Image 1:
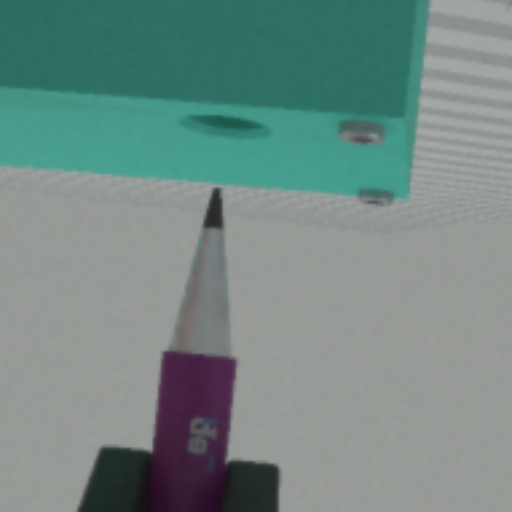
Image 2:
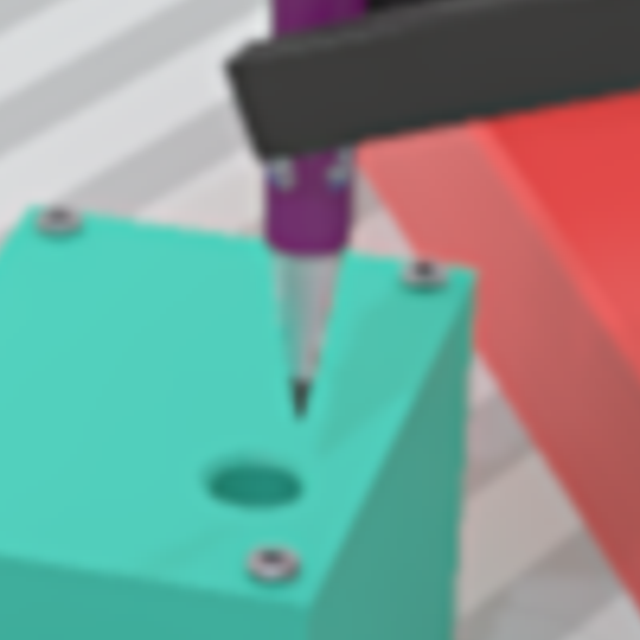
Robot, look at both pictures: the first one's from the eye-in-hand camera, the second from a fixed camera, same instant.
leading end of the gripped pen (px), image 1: (217, 187)
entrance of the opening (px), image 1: (225, 127)
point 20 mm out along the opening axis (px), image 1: (210, 272)
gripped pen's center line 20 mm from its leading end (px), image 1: (201, 337)
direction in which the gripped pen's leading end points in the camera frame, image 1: [0.11, -0.99, -0.03]
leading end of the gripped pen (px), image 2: (299, 417)
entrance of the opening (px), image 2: (256, 479)
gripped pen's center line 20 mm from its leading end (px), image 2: (306, 257)
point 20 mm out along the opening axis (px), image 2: (261, 322)
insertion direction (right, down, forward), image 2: [-0.02, 0.86, 0.51]
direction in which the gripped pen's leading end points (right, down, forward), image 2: [-0.02, 0.86, 0.51]
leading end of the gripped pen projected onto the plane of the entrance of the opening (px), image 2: (296, 489)
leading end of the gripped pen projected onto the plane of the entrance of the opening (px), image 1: (224, 118)
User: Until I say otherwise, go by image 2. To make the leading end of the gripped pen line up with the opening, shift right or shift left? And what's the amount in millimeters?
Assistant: 4.6 mm left
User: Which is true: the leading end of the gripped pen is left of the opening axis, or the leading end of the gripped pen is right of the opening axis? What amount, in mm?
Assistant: 4.6 mm right
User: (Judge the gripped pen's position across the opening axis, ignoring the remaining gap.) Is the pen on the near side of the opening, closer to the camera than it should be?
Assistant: Yes
